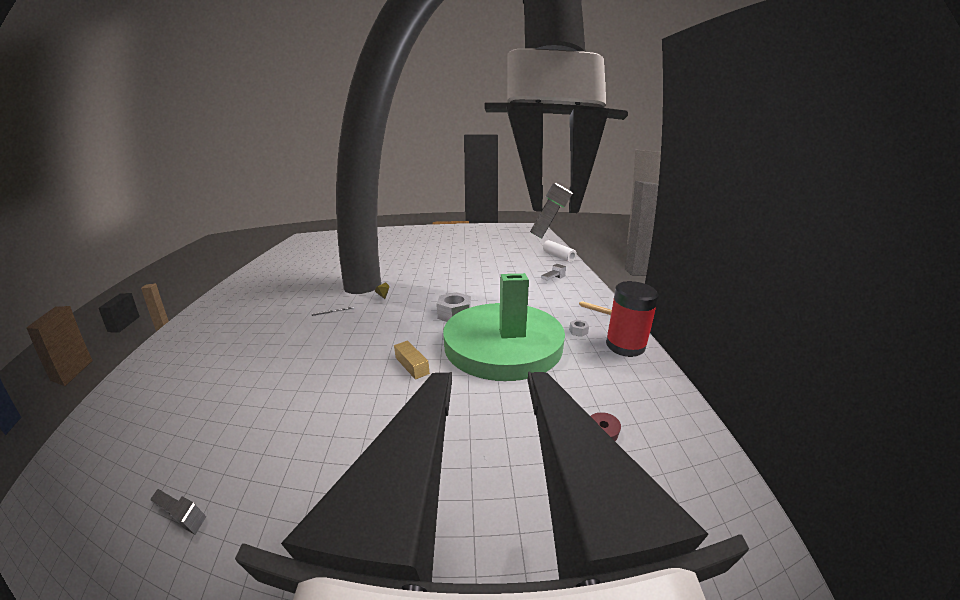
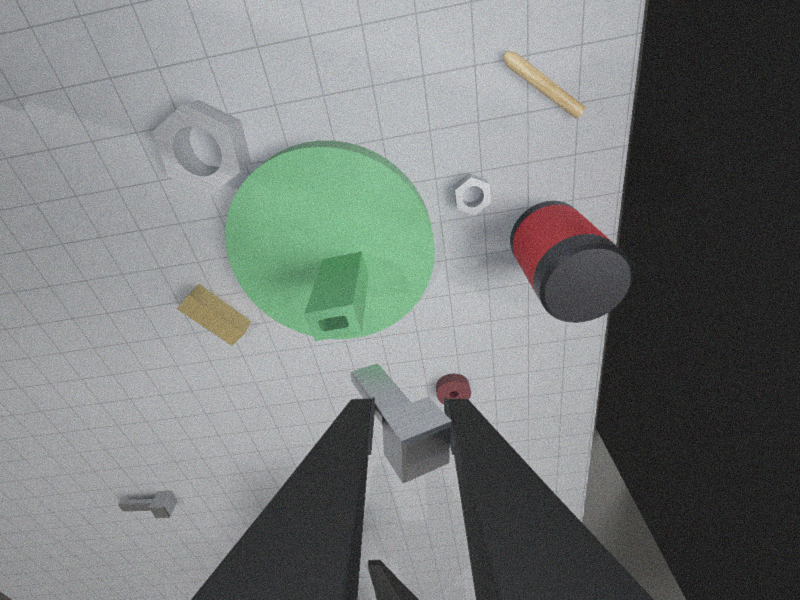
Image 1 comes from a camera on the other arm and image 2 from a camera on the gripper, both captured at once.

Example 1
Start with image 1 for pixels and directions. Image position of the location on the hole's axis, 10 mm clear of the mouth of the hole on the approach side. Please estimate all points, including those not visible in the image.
(514, 266)
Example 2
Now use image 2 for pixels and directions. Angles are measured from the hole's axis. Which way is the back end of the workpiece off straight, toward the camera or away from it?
Toward the camera, by 12.0°.
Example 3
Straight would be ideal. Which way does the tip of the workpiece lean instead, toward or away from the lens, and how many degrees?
Away from the lens, 12.0°
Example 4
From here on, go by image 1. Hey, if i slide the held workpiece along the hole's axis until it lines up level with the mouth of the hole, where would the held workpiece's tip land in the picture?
(533, 276)
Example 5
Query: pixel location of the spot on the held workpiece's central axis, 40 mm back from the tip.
(557, 196)
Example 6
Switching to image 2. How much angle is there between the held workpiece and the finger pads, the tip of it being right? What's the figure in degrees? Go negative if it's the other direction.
-27.3
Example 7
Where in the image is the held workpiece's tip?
(364, 372)
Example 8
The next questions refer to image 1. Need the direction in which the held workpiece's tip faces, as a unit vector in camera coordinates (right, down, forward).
[-0.46, 0.82, 0.34]
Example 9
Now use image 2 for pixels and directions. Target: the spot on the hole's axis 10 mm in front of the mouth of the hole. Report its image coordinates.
(330, 336)
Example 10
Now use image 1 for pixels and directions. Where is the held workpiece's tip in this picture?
(535, 235)
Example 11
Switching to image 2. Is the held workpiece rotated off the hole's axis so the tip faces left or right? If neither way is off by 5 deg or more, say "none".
left
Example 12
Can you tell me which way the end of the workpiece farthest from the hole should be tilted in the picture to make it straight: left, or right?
Left
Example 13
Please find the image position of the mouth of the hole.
(333, 324)
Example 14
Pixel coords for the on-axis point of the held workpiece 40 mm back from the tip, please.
(414, 436)
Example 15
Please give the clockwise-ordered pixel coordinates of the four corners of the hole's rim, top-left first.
(317, 320), (345, 315), (349, 327), (321, 332)
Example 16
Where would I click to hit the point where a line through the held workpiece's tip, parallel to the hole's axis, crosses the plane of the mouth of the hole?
(370, 318)
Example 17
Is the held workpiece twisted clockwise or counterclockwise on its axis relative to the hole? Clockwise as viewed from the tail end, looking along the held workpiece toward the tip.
clockwise
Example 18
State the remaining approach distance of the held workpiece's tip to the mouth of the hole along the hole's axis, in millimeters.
39.0 mm
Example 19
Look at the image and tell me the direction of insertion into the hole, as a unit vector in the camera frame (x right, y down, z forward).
[0.00, -0.54, 0.84]
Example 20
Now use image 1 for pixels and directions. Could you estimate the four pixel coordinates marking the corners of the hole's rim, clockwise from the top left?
(506, 275), (521, 275), (522, 277), (507, 278)
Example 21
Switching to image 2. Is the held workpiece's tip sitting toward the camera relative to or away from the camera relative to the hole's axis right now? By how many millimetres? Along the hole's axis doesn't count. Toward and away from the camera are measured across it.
toward, 6.6 mm
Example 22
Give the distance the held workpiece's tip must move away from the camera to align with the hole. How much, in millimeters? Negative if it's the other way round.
6.6
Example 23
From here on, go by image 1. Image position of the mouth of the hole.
(514, 276)
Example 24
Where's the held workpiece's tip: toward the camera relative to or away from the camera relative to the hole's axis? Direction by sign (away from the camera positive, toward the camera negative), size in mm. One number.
3.5
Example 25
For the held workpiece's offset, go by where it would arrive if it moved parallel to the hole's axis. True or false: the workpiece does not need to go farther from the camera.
True
